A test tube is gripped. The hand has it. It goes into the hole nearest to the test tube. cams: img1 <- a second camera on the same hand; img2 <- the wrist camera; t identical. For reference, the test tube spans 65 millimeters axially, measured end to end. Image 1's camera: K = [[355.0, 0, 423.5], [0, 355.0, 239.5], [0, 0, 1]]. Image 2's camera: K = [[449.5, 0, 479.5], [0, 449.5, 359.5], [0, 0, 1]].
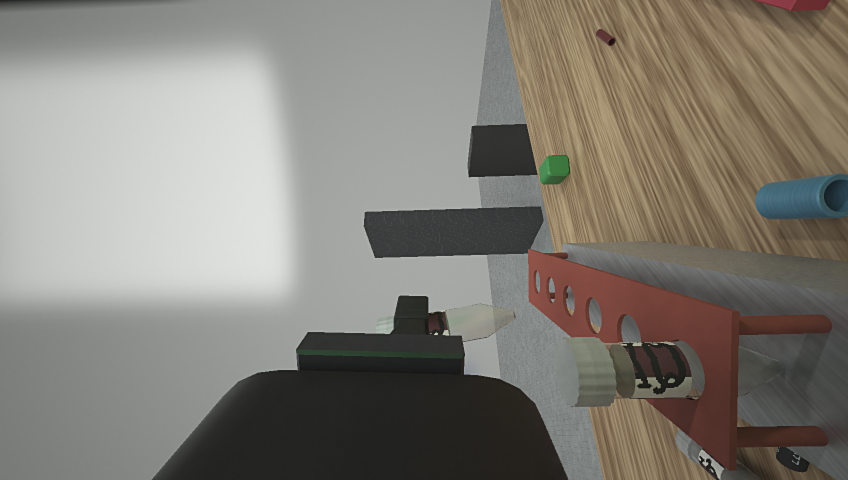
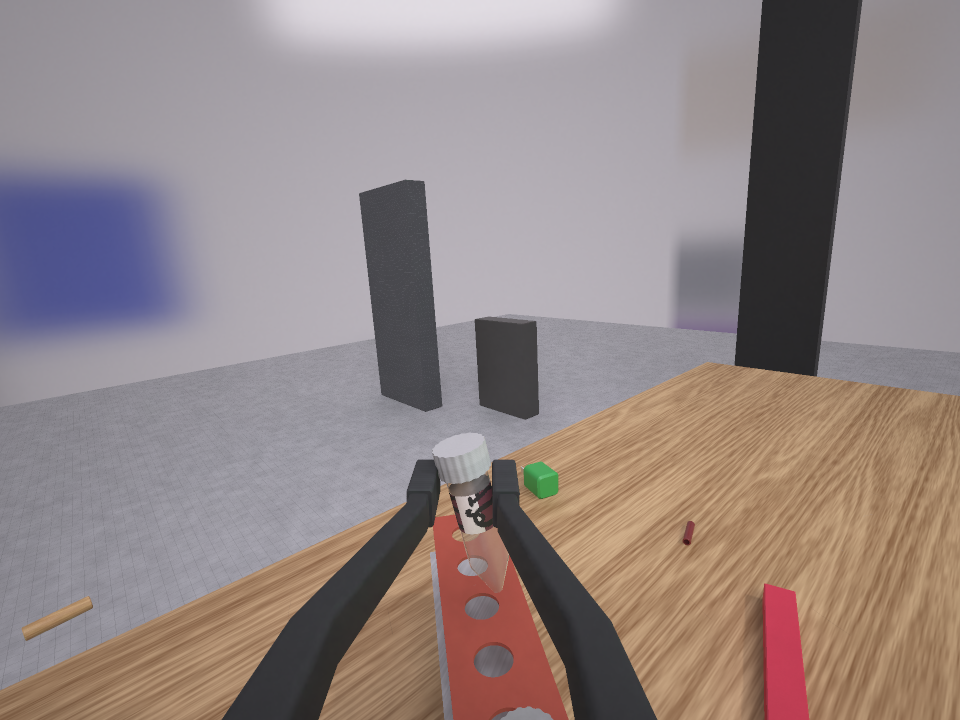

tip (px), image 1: (514, 314)
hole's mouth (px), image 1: (593, 315)
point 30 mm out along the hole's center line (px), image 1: (530, 316)
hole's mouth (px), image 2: (493, 658)
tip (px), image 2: (497, 589)
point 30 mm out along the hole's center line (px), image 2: (490, 600)
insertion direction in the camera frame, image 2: [0.06, 0.97, 0.23]
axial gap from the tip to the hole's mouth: 39 mm
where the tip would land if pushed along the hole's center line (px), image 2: (502, 667)
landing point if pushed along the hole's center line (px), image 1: (597, 312)
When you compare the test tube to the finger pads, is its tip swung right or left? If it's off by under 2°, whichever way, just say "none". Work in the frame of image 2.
right
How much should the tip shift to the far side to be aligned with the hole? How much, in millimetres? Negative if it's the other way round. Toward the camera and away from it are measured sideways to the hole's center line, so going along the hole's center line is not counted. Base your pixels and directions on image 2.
+4
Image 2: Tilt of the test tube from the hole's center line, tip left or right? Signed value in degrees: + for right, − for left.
+10
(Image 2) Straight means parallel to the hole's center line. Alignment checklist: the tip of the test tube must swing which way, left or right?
left
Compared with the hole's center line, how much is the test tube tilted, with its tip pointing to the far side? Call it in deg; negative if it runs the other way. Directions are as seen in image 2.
-1
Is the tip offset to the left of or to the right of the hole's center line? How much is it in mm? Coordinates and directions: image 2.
right, 3 mm
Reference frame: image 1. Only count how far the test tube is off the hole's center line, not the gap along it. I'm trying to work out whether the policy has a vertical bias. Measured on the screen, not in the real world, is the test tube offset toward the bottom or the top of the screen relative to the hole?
Top
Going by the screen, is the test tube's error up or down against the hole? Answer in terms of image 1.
The error is up on the screen.
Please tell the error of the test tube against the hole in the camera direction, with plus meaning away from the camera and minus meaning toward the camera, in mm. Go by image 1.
-5 mm
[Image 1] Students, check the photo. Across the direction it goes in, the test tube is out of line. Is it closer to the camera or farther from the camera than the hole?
Closer
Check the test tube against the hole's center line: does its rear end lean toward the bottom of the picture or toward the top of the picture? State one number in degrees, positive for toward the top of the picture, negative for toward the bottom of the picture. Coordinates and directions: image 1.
-9
